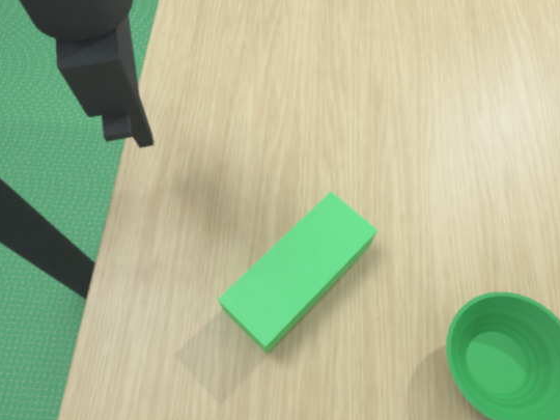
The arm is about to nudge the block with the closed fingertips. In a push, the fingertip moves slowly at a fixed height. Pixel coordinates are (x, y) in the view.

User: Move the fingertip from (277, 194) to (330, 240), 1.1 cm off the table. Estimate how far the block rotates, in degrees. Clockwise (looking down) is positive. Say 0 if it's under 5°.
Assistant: 22
